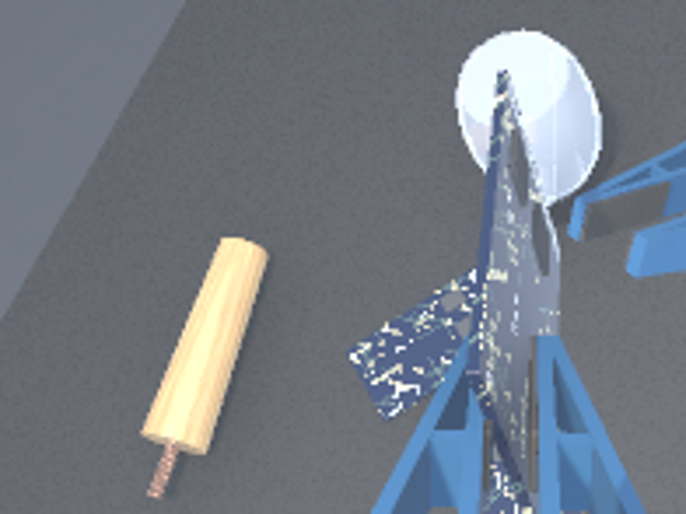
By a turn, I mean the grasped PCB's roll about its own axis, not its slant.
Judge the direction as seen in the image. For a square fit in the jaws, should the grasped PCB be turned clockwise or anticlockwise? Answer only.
Clockwise
